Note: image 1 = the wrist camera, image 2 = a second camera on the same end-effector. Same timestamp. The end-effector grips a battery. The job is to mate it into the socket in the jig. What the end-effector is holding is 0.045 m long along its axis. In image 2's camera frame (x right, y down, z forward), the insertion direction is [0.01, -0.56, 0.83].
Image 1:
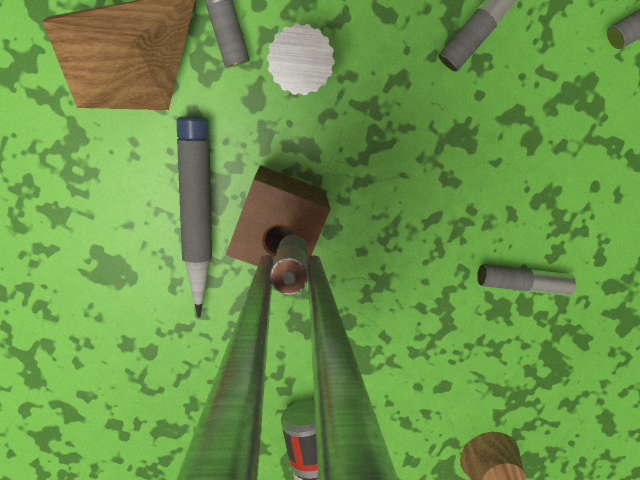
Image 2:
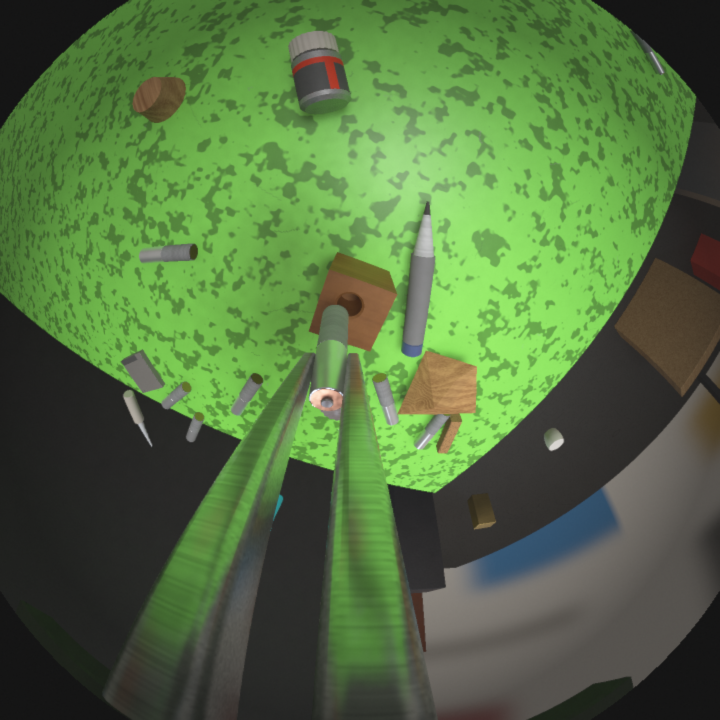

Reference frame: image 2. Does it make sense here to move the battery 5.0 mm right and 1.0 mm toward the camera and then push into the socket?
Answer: No. Tilt the battery's rear end 3° left and 7° toward the camera, pivoting on its tip. Then make that move, and push it straight in.
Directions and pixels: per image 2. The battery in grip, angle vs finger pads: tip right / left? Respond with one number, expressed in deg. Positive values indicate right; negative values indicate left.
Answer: -2
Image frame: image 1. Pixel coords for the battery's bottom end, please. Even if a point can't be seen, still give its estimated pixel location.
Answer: [293, 248]
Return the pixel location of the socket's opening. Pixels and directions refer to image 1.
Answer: [279, 240]
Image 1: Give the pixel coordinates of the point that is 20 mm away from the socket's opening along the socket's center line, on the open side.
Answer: [278, 257]
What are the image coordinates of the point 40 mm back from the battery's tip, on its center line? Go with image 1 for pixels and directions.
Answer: [289, 273]
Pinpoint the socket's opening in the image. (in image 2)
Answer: [349, 306]
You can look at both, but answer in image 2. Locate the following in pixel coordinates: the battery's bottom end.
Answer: [335, 315]
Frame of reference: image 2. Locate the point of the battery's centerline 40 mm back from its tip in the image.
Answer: [328, 390]
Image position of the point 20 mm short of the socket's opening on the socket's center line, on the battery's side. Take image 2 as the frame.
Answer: [346, 326]
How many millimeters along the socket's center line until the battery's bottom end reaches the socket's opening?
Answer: 9.8 mm
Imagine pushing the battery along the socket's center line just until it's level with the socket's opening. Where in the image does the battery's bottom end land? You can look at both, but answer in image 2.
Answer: [337, 306]
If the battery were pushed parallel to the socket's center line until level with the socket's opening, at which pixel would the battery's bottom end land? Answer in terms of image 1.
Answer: [293, 240]
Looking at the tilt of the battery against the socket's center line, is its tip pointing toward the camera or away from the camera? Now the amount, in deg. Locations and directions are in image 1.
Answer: Away, 7°
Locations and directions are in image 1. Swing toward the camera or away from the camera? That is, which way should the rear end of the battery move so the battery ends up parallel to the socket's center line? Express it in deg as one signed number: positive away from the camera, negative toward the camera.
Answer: 7
